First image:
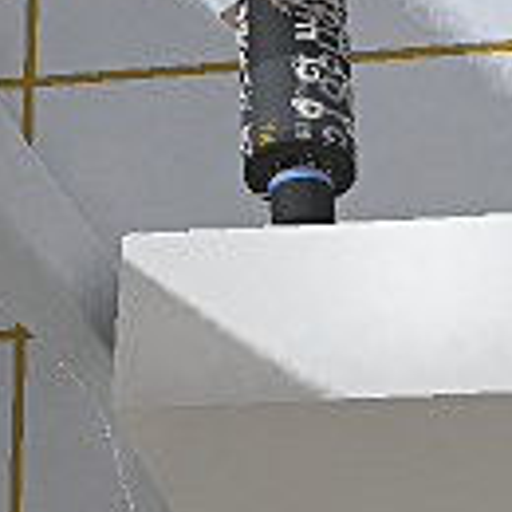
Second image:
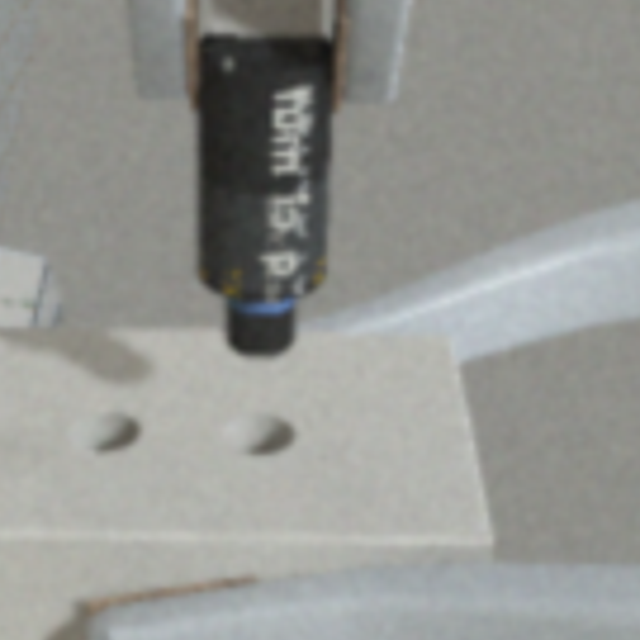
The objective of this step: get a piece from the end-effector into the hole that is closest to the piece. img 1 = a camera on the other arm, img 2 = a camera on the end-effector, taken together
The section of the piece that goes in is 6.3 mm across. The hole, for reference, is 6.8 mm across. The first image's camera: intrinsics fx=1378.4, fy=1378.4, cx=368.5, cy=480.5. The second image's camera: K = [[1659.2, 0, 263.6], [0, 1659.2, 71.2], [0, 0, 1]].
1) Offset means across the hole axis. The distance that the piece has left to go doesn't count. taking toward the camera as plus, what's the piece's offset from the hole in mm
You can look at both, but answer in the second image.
+3.4 mm

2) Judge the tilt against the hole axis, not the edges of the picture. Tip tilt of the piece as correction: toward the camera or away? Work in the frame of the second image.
As correction, the tip should be tilted 3° toward the camera.

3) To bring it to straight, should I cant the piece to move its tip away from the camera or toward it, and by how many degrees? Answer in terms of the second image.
Tip toward the camera, 3°
